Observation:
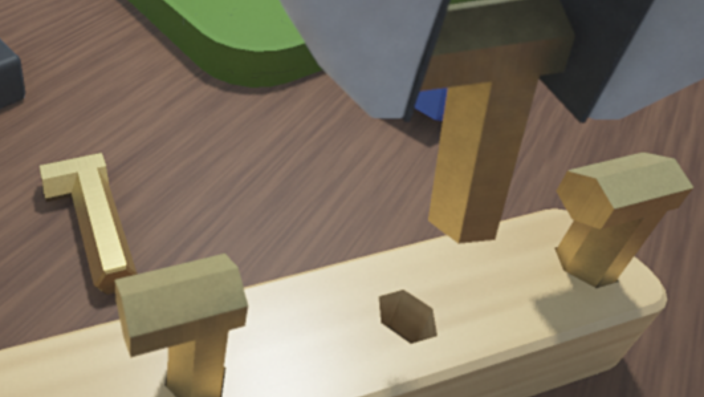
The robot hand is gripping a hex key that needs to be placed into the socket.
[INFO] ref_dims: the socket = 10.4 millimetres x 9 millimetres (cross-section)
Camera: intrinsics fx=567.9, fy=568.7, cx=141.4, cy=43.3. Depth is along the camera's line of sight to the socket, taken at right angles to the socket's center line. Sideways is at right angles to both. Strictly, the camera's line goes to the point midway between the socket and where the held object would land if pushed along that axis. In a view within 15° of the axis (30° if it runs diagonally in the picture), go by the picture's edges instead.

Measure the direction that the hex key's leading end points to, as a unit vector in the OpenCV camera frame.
[0.20, 0.79, 0.58]
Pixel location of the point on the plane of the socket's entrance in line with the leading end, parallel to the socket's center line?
x=414, y=327
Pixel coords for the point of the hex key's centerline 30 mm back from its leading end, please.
x=496, y=54
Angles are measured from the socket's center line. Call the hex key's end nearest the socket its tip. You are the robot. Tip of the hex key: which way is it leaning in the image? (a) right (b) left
a
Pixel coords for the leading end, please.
x=462, y=219
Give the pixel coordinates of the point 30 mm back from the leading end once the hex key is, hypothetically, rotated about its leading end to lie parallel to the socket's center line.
x=541, y=42
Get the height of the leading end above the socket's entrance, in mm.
27.1 mm
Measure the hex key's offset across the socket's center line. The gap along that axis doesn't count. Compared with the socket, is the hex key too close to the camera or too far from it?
Too close
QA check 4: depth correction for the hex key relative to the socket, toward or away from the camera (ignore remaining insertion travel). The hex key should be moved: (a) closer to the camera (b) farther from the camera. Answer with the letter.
b
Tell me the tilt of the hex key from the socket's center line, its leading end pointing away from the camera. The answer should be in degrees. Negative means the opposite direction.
9.2
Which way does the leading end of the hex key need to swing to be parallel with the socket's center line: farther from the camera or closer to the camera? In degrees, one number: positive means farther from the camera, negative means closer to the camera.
-9.2
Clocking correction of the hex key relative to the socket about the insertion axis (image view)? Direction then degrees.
CCW 16.0 deg
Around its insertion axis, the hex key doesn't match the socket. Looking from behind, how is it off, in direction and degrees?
Clockwise by 16.0°
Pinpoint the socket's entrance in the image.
x=407, y=315
